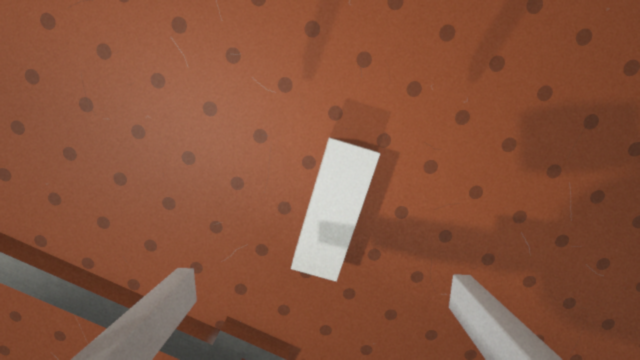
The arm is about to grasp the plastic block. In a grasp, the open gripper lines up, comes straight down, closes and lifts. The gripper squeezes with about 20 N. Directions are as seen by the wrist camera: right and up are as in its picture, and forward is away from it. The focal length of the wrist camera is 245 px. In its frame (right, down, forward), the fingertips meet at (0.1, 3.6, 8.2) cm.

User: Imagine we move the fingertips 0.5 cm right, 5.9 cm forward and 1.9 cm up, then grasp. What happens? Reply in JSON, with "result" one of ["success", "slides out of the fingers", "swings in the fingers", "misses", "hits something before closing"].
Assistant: {"result": "misses"}

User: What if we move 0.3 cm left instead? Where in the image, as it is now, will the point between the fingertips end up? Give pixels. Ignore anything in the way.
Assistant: (314, 289)

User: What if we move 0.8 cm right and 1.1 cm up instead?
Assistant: (347, 256)
